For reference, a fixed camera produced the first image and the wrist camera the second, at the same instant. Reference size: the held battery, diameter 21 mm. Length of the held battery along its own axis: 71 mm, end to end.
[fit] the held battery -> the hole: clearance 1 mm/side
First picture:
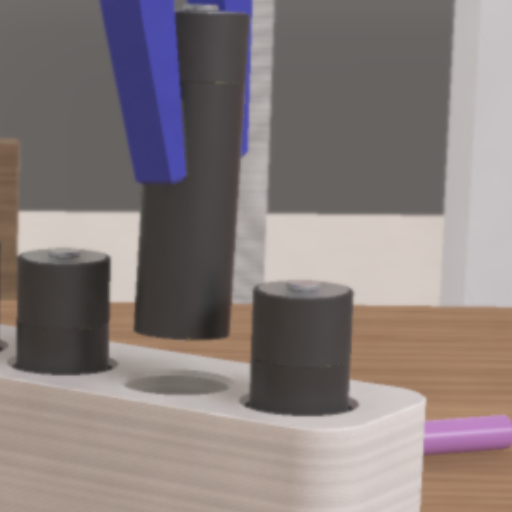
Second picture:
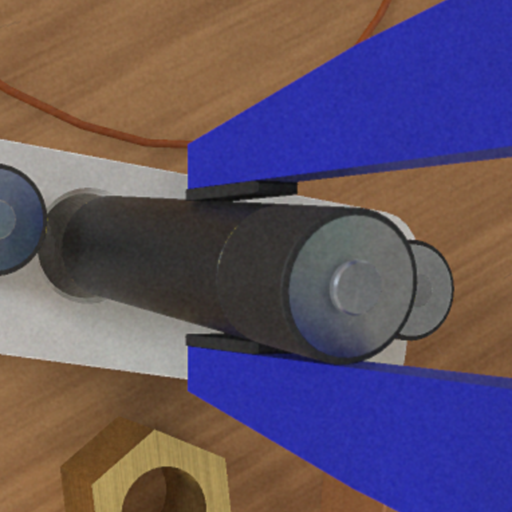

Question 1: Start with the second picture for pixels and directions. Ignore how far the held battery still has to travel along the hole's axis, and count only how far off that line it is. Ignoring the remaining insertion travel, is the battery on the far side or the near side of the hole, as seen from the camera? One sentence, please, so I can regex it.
It is on the near side.

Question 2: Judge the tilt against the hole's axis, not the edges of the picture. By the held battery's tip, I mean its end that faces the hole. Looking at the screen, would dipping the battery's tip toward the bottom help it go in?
Yes
